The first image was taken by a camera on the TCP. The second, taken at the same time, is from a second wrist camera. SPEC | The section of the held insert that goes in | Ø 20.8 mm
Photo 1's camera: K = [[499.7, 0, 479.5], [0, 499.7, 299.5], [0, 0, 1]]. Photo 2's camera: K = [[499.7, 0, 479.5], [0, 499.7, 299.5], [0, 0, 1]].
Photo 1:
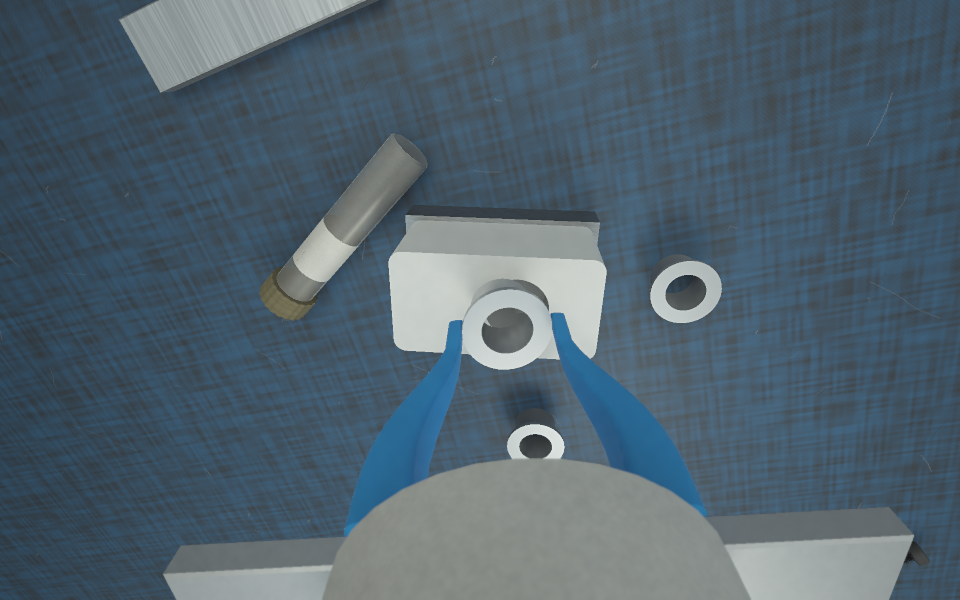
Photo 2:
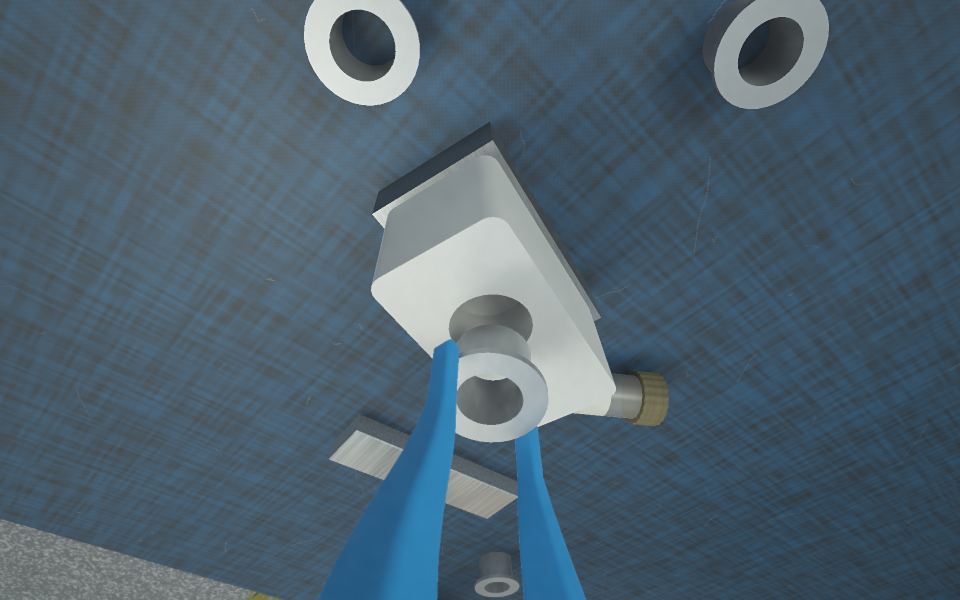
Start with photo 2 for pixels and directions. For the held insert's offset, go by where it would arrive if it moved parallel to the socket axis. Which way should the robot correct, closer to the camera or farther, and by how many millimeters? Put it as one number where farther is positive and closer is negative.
-6.1 mm
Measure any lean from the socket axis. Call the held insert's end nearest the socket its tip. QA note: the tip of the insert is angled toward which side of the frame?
Right
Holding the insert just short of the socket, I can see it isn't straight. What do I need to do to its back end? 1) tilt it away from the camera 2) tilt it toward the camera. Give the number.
1
